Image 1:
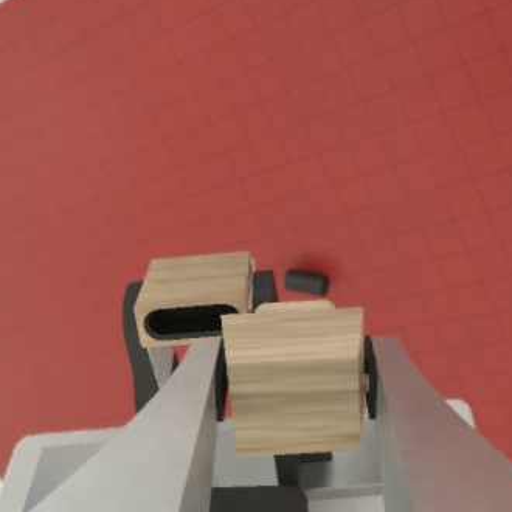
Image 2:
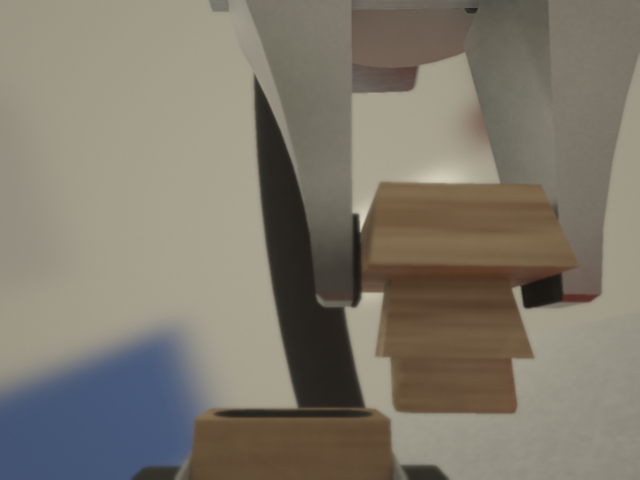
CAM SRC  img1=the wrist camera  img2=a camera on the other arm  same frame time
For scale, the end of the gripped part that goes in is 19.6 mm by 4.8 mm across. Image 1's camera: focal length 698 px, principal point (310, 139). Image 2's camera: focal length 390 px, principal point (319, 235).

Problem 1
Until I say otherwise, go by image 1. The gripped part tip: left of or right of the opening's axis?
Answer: right
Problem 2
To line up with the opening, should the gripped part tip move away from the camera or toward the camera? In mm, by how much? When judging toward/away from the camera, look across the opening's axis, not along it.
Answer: away, 6.5 mm
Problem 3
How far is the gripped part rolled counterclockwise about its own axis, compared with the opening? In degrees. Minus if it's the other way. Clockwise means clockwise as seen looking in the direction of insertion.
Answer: -2
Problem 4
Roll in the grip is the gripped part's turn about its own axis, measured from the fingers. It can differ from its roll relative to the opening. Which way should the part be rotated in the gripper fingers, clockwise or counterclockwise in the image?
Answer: Clockwise
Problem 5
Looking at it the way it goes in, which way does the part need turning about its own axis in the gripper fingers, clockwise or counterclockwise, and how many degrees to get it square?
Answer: 3° clockwise
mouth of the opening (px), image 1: (192, 322)
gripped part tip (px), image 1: (295, 309)
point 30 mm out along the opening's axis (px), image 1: (172, 409)
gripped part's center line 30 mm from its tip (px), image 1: (295, 395)
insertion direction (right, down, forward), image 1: [-0.02, -0.34, 0.94]
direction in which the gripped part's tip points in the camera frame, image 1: [-0.02, -0.34, 0.94]
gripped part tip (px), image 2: (454, 411)
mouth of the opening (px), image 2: (294, 413)
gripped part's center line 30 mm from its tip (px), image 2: (439, 228)
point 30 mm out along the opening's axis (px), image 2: (299, 223)
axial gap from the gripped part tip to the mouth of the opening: 0.2 mm
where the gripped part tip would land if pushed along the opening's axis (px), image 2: (454, 412)
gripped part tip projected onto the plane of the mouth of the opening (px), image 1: (295, 309)
